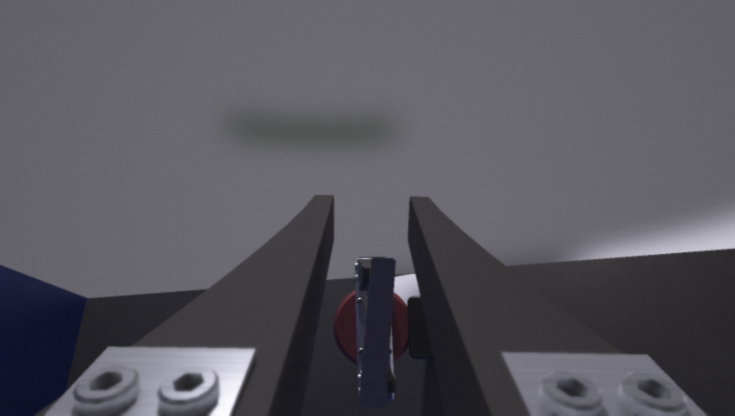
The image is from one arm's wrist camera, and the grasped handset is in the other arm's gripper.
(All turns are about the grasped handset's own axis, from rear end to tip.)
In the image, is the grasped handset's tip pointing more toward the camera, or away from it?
toward
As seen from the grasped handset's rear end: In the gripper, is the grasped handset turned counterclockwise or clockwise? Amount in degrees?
7° counterclockwise
